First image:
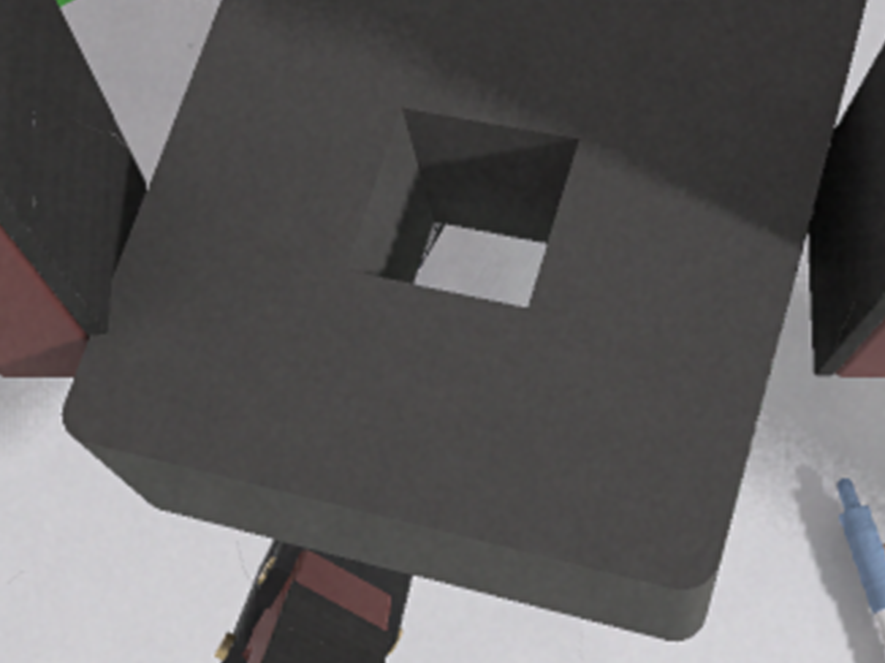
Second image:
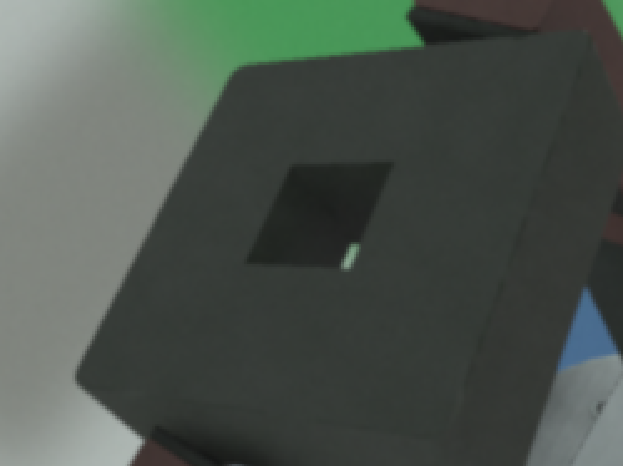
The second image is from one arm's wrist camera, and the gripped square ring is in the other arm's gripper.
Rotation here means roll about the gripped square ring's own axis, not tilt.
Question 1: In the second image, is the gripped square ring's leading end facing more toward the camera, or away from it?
Toward
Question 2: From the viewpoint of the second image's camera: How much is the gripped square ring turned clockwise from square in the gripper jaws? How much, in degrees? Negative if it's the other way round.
-17
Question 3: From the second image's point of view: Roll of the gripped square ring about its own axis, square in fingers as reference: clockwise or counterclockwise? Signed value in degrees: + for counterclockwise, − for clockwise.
17
